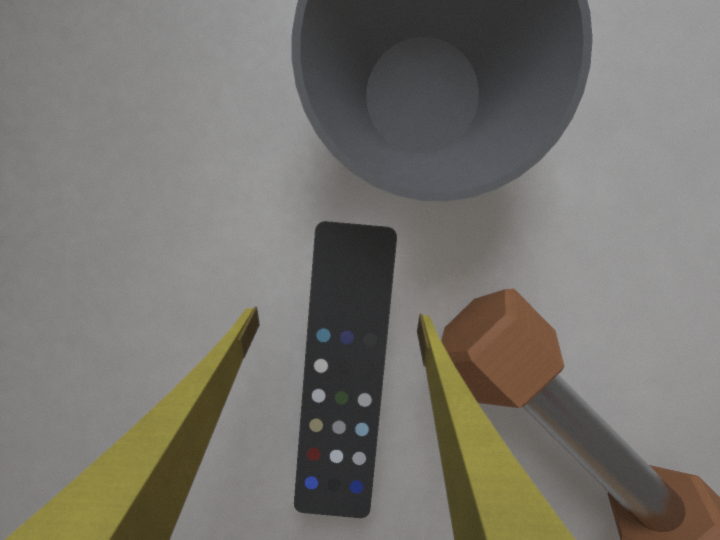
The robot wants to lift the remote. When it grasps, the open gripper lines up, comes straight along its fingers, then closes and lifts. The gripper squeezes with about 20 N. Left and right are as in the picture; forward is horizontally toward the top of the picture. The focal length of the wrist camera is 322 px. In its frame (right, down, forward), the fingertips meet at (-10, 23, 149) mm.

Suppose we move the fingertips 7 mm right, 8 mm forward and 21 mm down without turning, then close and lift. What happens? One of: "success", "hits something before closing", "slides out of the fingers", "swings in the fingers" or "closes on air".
success
